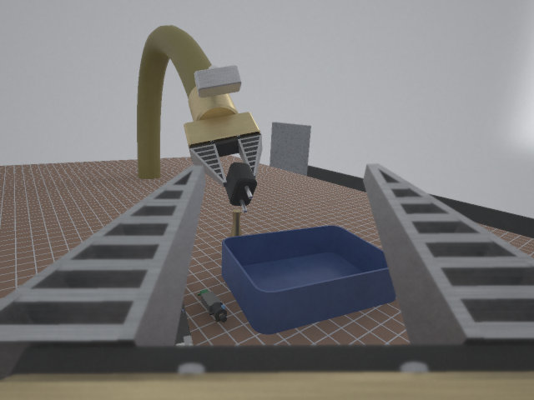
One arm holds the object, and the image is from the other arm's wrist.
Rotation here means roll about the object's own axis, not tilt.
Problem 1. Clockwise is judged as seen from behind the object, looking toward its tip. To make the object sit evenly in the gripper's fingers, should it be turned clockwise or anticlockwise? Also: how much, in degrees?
clockwise, 22 degrees
